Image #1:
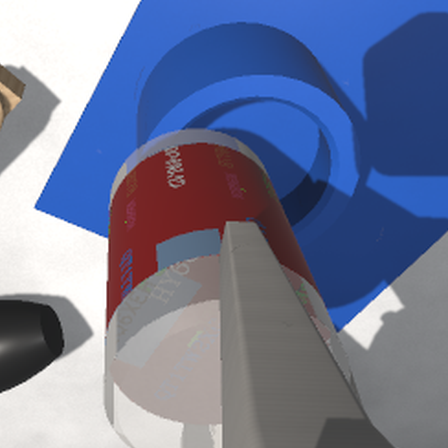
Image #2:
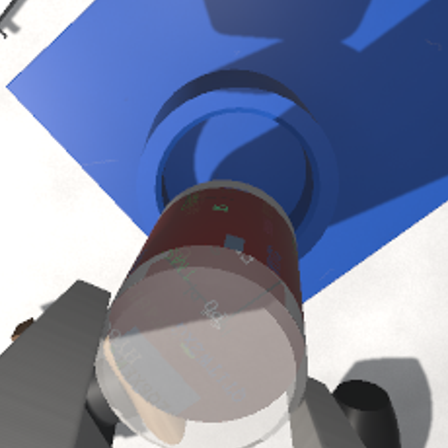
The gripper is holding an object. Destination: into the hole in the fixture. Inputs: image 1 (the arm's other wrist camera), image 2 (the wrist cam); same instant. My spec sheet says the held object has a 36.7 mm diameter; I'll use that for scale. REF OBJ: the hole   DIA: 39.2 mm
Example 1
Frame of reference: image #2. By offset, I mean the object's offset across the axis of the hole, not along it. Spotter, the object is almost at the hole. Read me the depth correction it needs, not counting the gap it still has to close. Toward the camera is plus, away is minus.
+13 mm
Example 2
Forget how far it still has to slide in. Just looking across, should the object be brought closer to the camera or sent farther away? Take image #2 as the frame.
closer
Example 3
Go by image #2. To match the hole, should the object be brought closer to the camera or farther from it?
Closer
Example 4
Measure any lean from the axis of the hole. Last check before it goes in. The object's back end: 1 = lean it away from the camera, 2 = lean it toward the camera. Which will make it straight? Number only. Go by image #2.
1
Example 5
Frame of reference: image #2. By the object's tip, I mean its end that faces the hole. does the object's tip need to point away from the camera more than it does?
no
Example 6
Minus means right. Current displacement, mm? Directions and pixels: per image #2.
5 mm
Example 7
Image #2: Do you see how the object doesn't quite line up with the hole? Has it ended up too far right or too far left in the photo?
It's ended up too far left.
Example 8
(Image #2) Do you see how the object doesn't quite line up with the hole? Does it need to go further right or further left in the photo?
It needs to go further right.
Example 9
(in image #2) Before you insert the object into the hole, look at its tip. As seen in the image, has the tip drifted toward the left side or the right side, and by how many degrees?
The right side, 5 degrees
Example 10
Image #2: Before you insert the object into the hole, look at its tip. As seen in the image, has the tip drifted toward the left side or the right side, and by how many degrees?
The right side, 5 degrees
